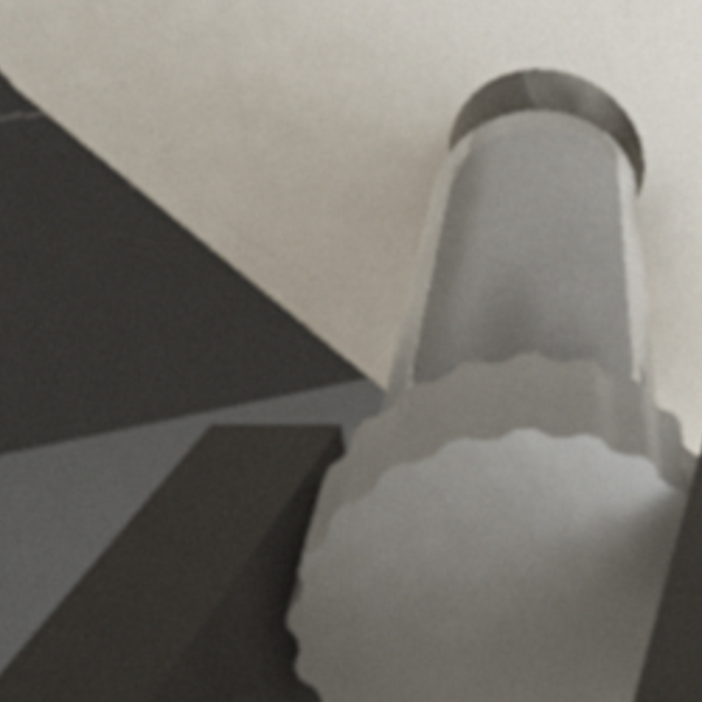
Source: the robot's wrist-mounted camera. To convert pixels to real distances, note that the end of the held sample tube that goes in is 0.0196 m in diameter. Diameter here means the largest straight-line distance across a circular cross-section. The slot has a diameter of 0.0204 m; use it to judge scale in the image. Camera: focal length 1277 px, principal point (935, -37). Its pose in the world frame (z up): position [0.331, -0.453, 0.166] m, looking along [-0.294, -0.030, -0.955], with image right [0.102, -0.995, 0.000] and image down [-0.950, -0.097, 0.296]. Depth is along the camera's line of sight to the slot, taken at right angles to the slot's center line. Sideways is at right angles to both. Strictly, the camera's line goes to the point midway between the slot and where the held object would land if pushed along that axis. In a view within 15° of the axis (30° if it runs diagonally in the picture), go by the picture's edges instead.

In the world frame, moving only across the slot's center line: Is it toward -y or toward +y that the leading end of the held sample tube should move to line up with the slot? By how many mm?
0 mm
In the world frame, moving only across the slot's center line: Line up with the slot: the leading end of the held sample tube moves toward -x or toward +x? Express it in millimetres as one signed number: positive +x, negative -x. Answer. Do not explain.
2
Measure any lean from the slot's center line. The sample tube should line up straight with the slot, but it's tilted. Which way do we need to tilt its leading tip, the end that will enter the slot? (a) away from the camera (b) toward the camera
b
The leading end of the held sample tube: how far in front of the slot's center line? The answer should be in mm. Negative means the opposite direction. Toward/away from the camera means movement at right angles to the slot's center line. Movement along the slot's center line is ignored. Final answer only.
-2
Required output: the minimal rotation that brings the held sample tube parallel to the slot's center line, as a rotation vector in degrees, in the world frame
[-15, -2, 0]
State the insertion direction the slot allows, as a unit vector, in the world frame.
[0.00, 0.00, -1.00]
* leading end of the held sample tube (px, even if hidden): (536, 197)
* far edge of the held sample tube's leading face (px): (493, 268)
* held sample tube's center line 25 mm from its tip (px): (527, 331)
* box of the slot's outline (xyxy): [448, 68, 644, 245]
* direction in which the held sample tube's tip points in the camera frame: [-0.26, -0.27, 0.93]
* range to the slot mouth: 14.0 cm
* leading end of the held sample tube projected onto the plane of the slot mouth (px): (549, 177)
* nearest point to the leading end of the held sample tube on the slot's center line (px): (534, 178)
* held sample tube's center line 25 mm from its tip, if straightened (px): (445, 340)
